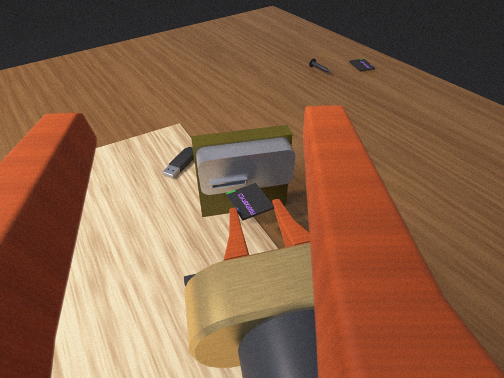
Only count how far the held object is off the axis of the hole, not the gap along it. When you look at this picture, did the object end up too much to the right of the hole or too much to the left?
right
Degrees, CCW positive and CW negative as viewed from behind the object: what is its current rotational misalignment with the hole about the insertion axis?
4.3°
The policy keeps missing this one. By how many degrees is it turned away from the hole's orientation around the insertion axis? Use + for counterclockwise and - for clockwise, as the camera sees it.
4.3°
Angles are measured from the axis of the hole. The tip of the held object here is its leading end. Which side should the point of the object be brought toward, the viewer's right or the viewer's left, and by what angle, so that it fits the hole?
The viewer's right, 12.8°
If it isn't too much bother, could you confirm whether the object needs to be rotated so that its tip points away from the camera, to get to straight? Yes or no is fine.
No
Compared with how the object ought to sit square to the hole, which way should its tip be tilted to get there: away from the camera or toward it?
Toward it
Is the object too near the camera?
No
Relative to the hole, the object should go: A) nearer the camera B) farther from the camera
A
